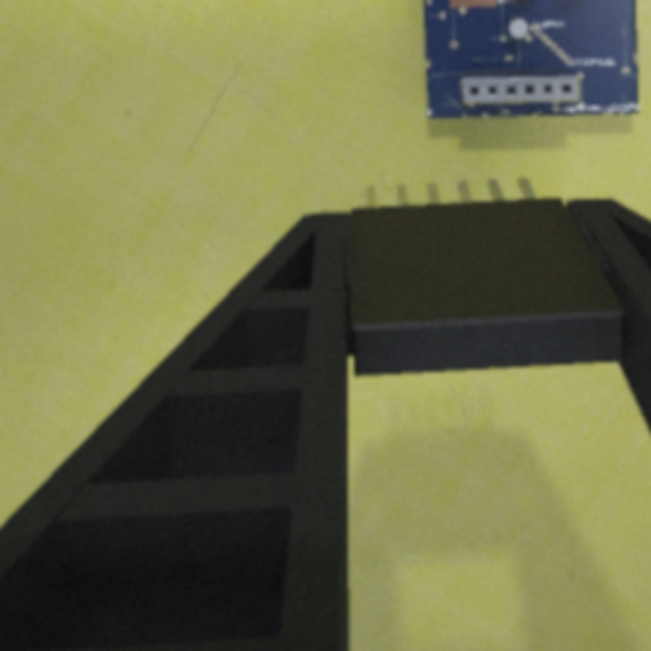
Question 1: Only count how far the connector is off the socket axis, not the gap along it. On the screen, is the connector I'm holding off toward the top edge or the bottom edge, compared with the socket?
top
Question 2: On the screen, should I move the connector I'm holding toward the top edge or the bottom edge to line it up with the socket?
bottom
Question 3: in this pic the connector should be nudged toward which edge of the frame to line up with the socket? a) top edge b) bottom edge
b
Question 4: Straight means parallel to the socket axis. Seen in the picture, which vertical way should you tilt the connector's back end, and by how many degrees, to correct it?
Up, 6.1°
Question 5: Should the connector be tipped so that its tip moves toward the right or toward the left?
Its tip should move toward the right.
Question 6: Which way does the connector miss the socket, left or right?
left
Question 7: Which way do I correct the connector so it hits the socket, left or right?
right
